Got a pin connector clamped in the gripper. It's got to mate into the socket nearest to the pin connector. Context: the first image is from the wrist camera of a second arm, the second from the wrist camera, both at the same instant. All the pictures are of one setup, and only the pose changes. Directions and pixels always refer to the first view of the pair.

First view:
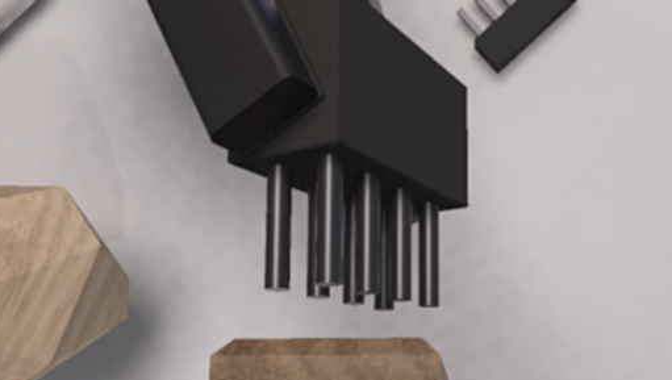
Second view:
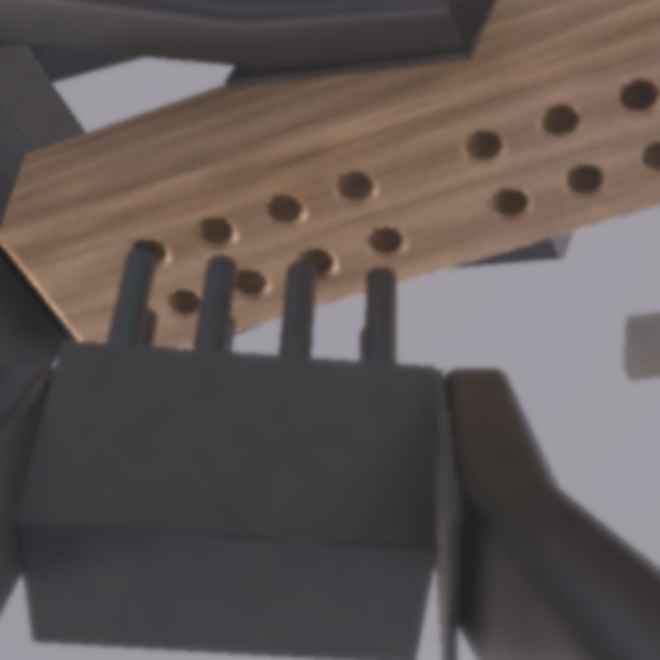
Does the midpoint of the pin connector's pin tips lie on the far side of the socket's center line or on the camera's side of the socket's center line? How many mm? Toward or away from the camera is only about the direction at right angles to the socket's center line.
0.0 mm
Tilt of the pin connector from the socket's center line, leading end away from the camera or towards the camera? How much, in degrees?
0 deg
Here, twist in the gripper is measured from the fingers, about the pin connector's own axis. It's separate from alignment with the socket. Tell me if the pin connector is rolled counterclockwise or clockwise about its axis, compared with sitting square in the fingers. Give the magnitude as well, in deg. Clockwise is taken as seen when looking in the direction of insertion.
5 deg clockwise
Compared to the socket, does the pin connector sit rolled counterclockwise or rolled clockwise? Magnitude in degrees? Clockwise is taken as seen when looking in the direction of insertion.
28 deg clockwise

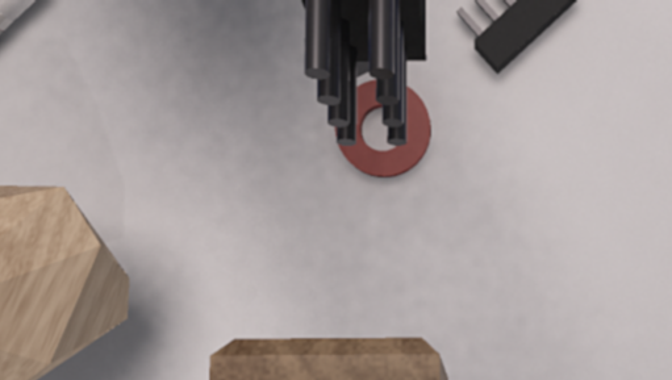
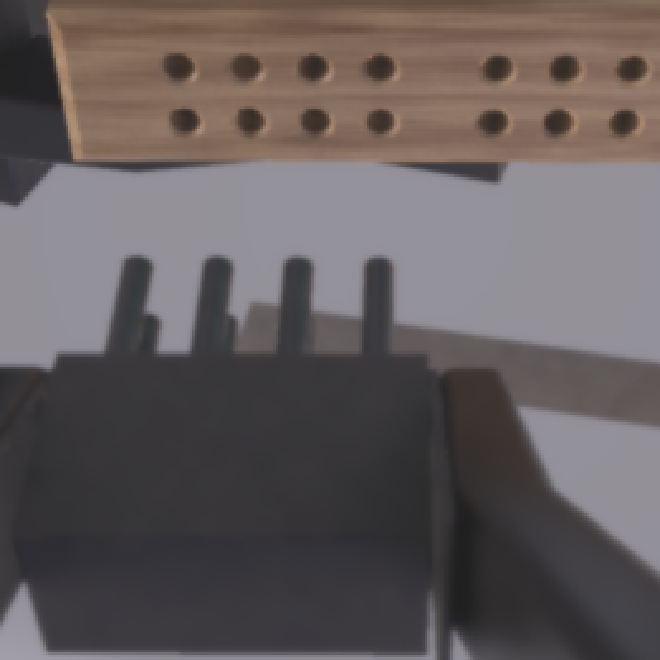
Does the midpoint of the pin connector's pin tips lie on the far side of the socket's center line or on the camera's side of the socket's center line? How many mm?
0.0 mm
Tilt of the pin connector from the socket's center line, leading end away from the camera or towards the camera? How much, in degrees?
0 deg
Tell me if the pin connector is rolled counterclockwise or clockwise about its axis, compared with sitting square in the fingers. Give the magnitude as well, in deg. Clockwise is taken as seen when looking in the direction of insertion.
0 deg
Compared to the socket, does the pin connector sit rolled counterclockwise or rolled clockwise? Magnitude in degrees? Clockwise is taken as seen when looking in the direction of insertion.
0 deg
